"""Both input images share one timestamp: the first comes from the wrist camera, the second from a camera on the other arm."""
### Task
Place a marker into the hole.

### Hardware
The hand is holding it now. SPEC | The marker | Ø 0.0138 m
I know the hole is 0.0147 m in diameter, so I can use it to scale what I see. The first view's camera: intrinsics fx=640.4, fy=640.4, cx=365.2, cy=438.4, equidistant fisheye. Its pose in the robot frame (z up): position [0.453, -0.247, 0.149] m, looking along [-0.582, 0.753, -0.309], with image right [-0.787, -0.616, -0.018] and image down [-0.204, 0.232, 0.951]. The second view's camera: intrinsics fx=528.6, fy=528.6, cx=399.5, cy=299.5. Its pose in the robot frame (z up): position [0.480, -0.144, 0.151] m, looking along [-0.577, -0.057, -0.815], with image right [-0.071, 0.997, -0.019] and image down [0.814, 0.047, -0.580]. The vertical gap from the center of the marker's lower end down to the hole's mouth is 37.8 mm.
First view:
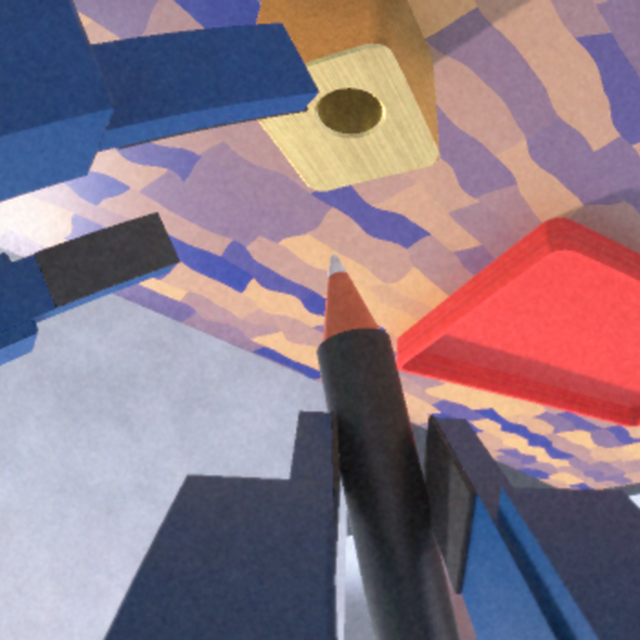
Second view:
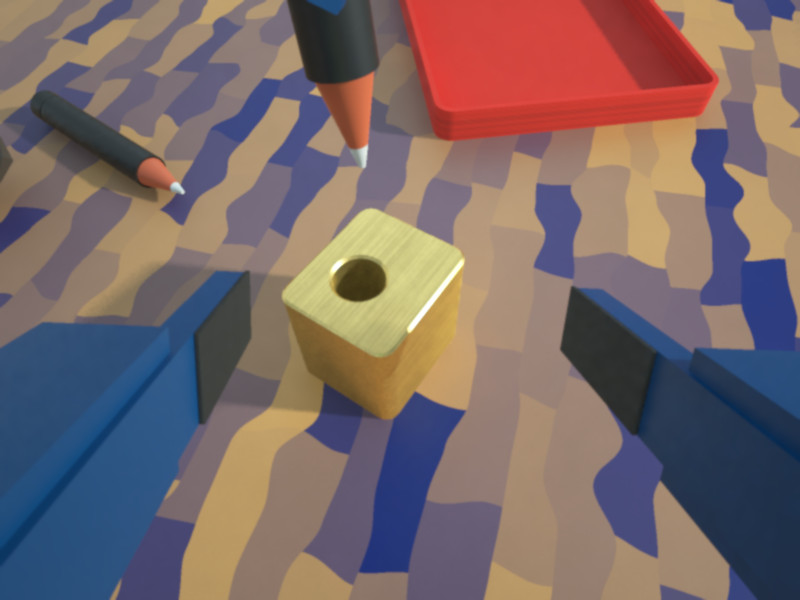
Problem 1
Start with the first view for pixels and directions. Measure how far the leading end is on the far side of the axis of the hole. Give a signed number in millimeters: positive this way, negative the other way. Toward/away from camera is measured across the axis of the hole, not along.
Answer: 3
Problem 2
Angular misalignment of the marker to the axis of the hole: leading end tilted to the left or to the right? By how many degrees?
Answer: left, 13 degrees
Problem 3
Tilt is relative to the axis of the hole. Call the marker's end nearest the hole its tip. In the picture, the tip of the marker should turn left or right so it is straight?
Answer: right
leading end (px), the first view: (333, 256)
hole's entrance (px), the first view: (350, 114)
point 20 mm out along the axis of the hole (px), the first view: (346, 178)
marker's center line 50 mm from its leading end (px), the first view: (387, 503)
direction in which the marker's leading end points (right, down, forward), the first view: [-0.20, -0.94, 0.29]
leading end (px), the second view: (362, 166)
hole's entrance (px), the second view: (358, 277)
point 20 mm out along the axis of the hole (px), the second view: (351, 226)
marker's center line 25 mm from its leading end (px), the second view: (337, 41)
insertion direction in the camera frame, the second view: [0.02, 0.58, 0.81]
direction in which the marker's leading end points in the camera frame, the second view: [0.13, 0.72, 0.68]
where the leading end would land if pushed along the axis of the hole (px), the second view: (373, 277)
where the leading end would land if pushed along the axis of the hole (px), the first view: (341, 124)
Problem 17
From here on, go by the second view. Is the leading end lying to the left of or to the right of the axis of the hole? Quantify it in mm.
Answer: right, 4 mm
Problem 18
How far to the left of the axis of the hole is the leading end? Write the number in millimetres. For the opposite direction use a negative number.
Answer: -4
